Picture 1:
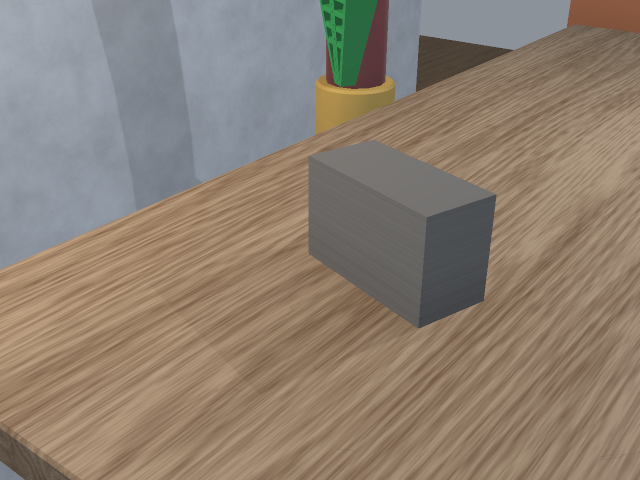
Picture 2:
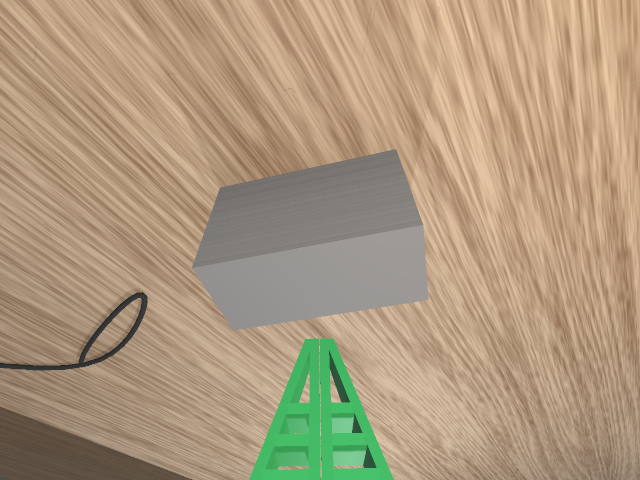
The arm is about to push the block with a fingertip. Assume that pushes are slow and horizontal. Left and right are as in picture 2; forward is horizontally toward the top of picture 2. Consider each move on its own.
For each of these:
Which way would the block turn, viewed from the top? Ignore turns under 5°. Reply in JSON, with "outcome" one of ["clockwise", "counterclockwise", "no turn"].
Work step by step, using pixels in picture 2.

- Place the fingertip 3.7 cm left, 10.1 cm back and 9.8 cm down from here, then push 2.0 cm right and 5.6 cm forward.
Center of mass: (315, 239)
Path: (266, 306) to (289, 249)
Looking along the push, its line passes 1.2 cm left of the center of mass.
Pushing on the left turns it clockwise.
Answer: {"outcome": "clockwise"}

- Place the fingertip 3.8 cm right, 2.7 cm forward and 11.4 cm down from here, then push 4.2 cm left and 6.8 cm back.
Center of mass: (315, 239)
Path: (389, 125) to (311, 226)
The line of the push goes through the center of mass.
The fingertip meets that side 45° from head-on, so it slides along it, and the force ends up left of the center of mass.
That turns it clockwise.
Answer: {"outcome": "clockwise"}

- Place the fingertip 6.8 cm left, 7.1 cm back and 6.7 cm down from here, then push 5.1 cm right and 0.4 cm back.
Center of mass: (315, 239)
Path: (204, 316) to (289, 319)
Looking along the push, its line passes 4.0 cm right of the center of mass.
Pushing on the right turns it counterclockwise.
Answer: {"outcome": "counterclockwise"}

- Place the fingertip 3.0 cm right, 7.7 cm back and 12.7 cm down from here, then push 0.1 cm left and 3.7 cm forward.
Center of mass: (315, 239)
Path: (358, 252) to (360, 212)
Looking along the push, its line passes 3.0 cm right of the center of mass.
Pushing on the right turns it counterclockwise.
Answer: {"outcome": "counterclockwise"}

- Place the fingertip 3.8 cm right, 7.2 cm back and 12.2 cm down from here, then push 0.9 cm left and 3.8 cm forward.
Center of mass: (315, 239)
Path: (370, 253) to (361, 210)
Looking along the push, its line passes 3.0 cm right of the center of mass.
Pushing on the right turns it counterclockwise.
Answer: {"outcome": "counterclockwise"}
